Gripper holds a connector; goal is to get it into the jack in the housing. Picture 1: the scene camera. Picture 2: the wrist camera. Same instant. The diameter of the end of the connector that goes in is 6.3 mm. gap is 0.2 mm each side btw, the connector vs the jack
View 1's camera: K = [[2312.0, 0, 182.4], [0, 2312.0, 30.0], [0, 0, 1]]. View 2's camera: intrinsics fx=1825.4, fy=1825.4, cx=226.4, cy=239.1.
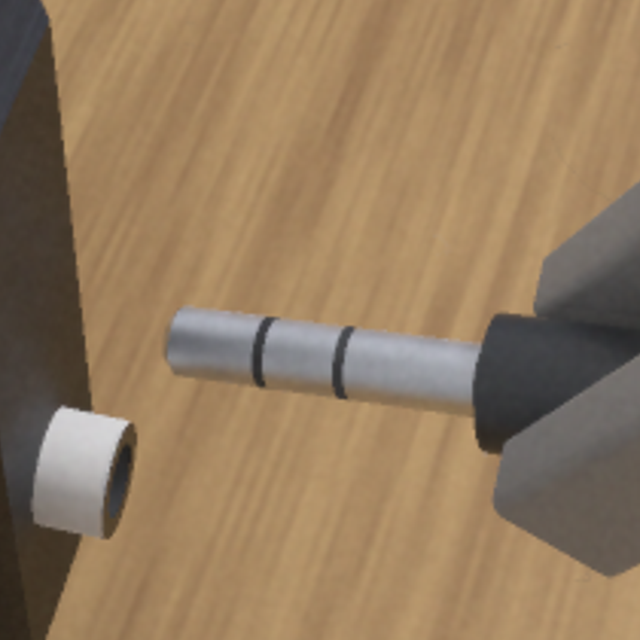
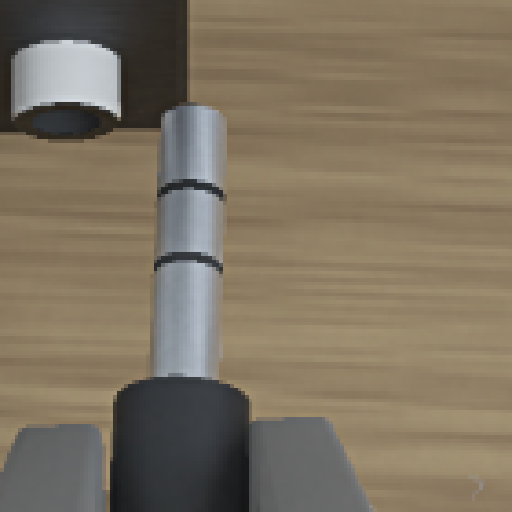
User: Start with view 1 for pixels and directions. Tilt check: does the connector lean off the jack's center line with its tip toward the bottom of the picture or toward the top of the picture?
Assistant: Down
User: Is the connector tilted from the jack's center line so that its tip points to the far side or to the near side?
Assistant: Far side
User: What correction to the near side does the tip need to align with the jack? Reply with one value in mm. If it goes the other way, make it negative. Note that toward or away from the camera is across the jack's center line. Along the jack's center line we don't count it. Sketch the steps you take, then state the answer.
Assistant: View 1: tip at (172, 339), jack at (119, 480)
View 2: tip at (194, 115), jack at (66, 122)
Let g be the gap along the axis, d the offset away from view 1's camera, and s the offset downward in view 1
s ≈ -13.1 mm
In view 1 it looks 2.0 mm out along the axis: 0.98 g + 0.2 d + 0.01 s = 2.0
In view 2 it looks 12.2 mm across the axis (right is positive): 0.6 d - 0.8 s = 12.2
Solving: g = 1.6 mm, d = 2.9 mm
Final answer: +2.9
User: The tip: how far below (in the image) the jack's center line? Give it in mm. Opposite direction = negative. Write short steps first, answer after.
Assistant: Tip at (172, 339), jack at (119, 480)
Gap along the axis ≈ 1.6 mm
Pushed straight in, it lands at (155, 336)
Its miss has a component of 148.4 px toward the top of the picture
Scale that way ≈ 11.3 px/mm
Offset = 148.4 / 11.3 = 13.1 mm
Final answer: -13.1
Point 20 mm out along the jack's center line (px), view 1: (340, 528)
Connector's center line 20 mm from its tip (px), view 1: (382, 367)
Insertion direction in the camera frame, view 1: [-0.96, -0.17, 0.21]
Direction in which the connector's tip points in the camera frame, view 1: [-0.92, -0.07, 0.39]
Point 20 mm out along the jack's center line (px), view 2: (68, 319)
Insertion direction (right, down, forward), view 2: [-0.04, -0.95, 0.29]
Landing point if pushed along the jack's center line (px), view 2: (193, 100)
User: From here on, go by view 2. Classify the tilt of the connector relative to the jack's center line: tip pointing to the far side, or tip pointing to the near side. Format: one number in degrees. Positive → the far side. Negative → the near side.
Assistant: +12
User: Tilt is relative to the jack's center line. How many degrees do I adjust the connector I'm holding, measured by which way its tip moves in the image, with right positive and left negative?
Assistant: -4°
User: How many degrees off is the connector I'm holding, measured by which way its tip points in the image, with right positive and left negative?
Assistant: 4°
